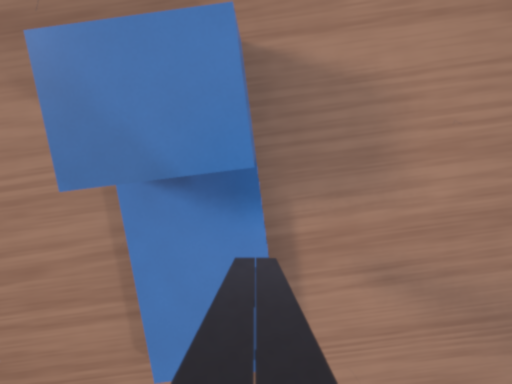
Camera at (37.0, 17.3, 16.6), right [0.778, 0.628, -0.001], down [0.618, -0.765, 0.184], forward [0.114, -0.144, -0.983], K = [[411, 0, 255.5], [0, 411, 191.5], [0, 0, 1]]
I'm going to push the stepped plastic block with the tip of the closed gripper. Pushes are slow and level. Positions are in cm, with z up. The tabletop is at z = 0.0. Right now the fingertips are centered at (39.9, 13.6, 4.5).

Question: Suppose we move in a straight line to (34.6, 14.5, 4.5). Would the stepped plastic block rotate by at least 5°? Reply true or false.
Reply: false

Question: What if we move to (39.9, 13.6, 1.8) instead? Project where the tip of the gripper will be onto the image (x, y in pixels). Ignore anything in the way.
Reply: (255, 241)
